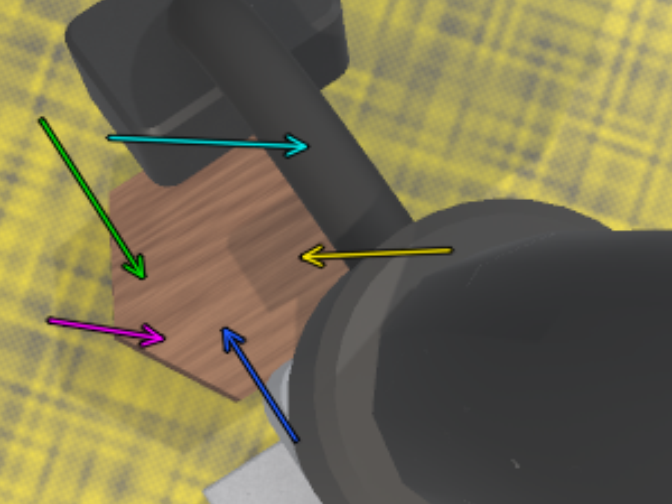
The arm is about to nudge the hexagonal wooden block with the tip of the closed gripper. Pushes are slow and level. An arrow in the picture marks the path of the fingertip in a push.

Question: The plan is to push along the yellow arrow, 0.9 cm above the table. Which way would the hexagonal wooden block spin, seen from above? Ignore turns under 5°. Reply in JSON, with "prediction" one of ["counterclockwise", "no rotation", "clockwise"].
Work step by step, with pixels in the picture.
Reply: The push goes from (450, 250) to (303, 256).
In the picture, it goes mostly left.
The center of mass is at (232, 262).
The push's line passes through the center of mass.
Pushing left, through the center of mass, slides it with almost no turn.
Answer: {"prediction": "no rotation"}
